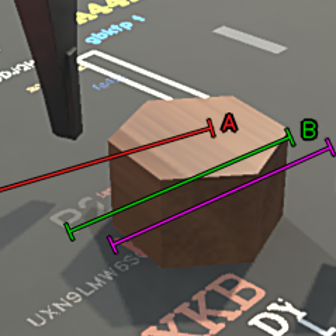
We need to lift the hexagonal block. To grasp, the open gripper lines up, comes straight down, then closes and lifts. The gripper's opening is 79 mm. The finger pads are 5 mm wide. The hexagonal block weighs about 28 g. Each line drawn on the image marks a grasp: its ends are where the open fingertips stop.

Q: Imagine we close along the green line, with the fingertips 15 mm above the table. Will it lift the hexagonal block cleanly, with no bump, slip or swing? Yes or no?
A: Yes
